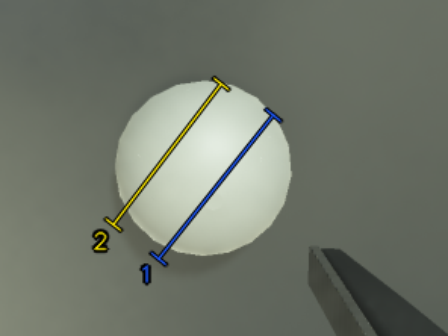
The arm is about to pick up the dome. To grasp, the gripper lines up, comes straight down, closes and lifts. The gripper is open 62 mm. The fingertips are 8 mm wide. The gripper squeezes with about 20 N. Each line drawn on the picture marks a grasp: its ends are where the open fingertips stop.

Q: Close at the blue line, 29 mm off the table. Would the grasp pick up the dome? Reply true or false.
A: false
